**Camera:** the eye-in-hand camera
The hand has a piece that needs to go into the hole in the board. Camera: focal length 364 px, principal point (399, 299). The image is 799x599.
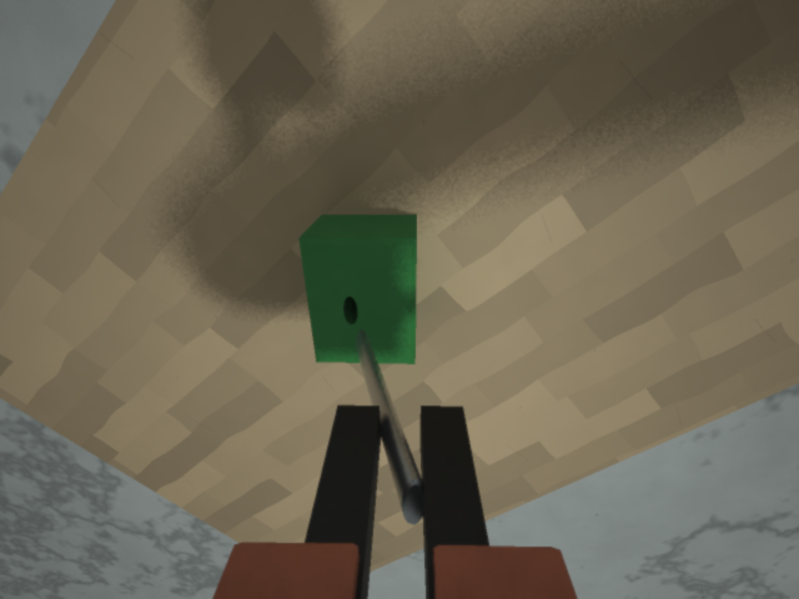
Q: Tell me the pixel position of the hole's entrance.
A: (350, 310)
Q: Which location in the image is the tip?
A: (362, 343)
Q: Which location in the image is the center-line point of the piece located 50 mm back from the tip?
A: (387, 421)
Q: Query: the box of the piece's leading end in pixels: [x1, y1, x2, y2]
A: [357, 330, 367, 355]
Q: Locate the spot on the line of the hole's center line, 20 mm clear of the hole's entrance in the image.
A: (341, 336)
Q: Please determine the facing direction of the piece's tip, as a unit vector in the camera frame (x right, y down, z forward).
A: [-0.24, -0.34, 0.91]
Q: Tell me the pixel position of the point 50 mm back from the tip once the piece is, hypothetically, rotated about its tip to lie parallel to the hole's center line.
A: (337, 440)
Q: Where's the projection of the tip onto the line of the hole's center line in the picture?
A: (346, 321)
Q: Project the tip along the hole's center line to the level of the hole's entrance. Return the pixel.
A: (365, 332)
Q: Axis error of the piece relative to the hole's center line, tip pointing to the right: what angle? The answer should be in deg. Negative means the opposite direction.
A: -14
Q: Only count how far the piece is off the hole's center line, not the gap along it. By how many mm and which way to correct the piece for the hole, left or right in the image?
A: 9 mm left
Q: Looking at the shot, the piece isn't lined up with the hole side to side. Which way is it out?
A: Right
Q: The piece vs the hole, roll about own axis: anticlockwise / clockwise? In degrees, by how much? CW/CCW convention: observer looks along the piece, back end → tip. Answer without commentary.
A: 0°
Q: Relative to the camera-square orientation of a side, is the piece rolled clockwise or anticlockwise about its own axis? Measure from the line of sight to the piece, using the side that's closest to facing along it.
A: Clockwise
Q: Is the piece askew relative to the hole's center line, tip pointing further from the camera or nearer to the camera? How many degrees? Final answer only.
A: Further, 11°
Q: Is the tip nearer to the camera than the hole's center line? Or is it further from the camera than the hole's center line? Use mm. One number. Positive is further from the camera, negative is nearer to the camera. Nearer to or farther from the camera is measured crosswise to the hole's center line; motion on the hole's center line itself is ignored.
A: 8
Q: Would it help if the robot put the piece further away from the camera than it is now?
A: No
